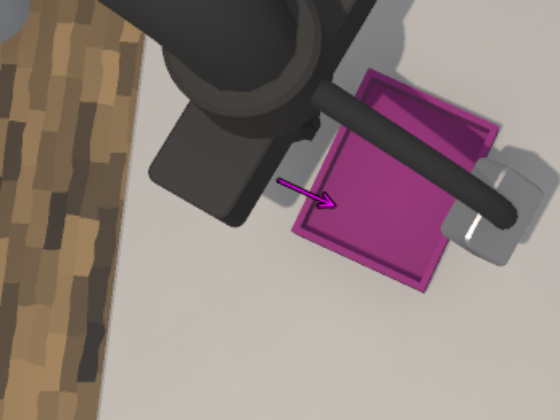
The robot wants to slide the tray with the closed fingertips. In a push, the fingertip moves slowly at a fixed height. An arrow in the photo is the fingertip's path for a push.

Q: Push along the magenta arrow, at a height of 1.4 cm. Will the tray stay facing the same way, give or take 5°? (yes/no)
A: no
